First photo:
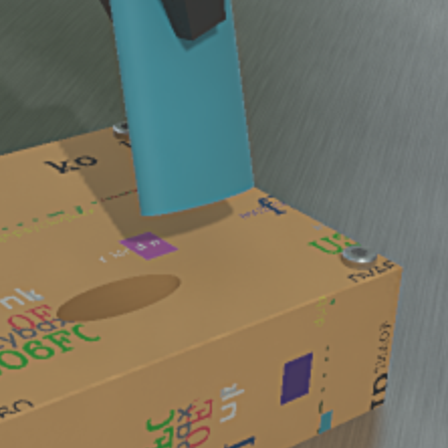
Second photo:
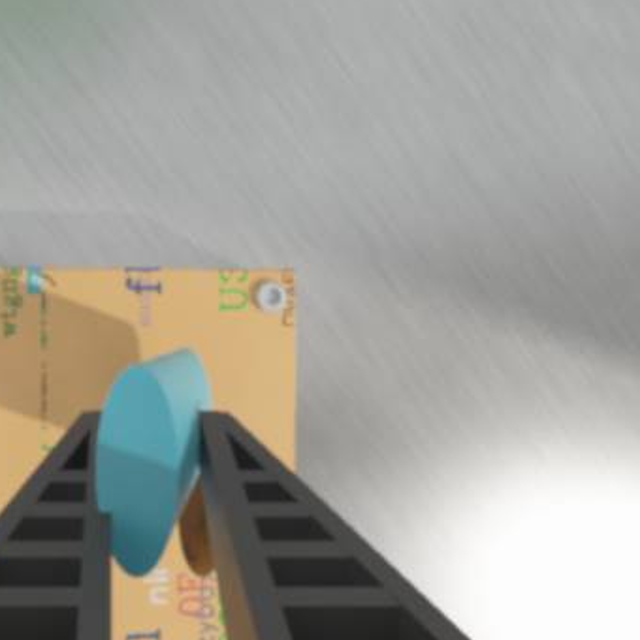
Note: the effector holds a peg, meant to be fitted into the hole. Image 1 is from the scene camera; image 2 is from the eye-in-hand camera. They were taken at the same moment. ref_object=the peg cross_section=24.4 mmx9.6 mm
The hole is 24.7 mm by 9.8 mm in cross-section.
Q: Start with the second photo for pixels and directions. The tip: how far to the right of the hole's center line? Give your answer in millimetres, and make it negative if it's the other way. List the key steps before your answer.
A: Tip at (185, 413), hole at (202, 514)
Gap along the axis ≈ 10.0 mm
Pushed straight in, it lands at (173, 407)
Its miss has a component of 29.0 px to the left
Scale that way ≈ 5.01 px/mm
Offset = 29.0 / 5.01 = 5.8 mm
Answer: -5.8

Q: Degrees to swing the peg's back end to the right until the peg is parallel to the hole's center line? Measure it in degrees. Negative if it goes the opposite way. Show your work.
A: Tip at (185, 413)
50 mm back along its center line: (152, 452)
If it were straight, that would be at (273, 458)
The difference has a component of 116.1 px to the left
At about 7.47 px/mm, that's 116.1 / 7.47 = 15.5 mm
Its back end leans asin(15.5 / 50) = 18° that way, so its tip points to the right
Answer: 18

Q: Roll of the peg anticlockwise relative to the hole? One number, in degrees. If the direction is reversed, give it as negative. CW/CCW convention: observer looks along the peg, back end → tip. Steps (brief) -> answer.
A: Across its tip, its midline runs from (159, 413) to (211, 414)
Matched to the hole, that would run from (159, 413) to (211, 414)
So it's rolled about 0°
Answer: 0

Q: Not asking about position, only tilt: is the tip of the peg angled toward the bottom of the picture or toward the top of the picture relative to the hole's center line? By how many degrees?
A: Down, 1 degree

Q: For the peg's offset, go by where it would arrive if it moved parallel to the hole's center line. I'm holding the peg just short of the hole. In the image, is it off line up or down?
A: up
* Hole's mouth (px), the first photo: (120, 297)
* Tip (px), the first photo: (198, 199)
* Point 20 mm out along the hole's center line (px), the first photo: (124, 187)
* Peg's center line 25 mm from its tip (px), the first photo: (179, 55)
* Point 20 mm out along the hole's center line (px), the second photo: (230, 540)
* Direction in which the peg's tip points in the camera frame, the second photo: [0.16, -0.02, 0.99]
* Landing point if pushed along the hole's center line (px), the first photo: (195, 250)

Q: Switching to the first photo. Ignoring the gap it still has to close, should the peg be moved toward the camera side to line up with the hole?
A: Yes

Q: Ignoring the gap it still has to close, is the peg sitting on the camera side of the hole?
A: No

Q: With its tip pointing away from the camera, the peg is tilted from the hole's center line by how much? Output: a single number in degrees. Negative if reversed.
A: -15

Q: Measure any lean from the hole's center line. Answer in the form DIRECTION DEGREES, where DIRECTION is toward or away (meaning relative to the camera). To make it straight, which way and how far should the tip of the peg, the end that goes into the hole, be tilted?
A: away 15
